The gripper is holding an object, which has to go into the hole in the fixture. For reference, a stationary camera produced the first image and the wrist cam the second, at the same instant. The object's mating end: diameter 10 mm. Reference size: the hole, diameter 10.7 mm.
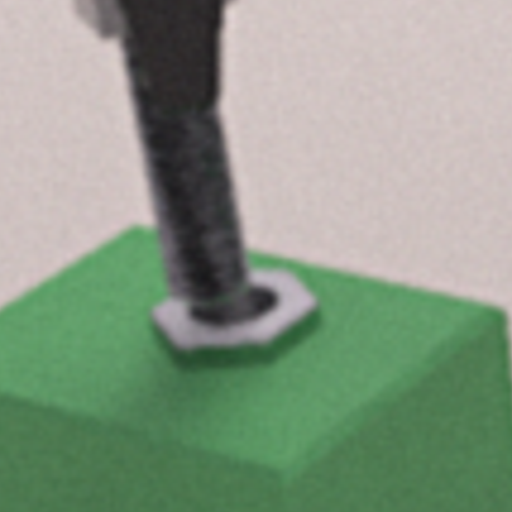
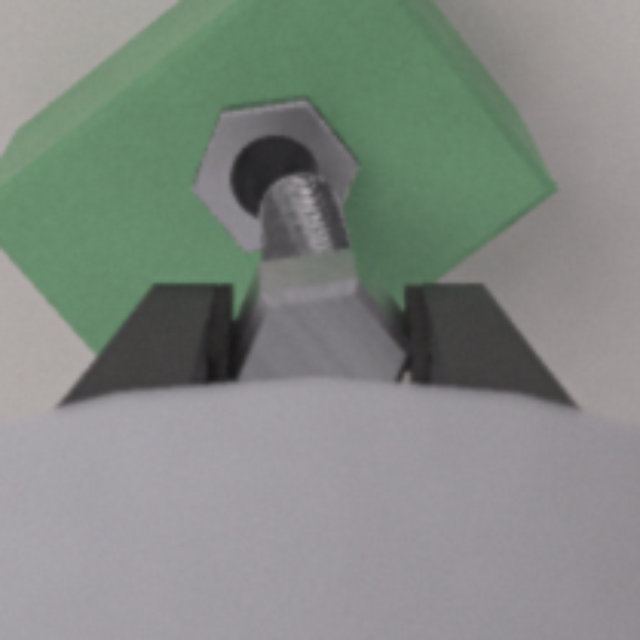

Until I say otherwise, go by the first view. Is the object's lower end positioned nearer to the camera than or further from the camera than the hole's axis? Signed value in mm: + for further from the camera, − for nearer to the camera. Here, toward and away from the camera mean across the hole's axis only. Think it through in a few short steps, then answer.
The first view: tip at [210, 285], hole at [233, 304]
The second view: tip at [301, 212], hole at [275, 179]
Let g be the gap along the axis, d the offset away from the first view's camera, and s the offset to the right in the first view
s ≈ -2.2 mm
In the first view it looks 2.6 mm out along the axis: 0.89 g + 0.45 d = 2.6
In the second view it looks 3.1 mm across the axis (right is positive): -0.99 d + 0.11 s = 3.1
Solving: g = 4.6 mm, d = -3.4 mm
Final answer: -3.4

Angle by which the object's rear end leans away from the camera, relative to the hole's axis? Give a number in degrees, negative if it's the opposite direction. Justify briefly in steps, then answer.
If it were straight, the object would be seen about 64° from end-on
It's seen about 61° from end-on
Its rear end leans 64 - 61 = 3° nearer to the camera, so its tip points further from the camera
Final answer: -3
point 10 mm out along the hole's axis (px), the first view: [221, 227]
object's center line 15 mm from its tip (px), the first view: [188, 168]
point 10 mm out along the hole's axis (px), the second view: [274, 203]
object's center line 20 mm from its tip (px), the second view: [309, 274]
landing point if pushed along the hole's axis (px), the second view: [300, 200]
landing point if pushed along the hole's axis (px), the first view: [216, 321]

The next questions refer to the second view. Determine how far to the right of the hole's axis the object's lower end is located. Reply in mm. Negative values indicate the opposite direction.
3.0
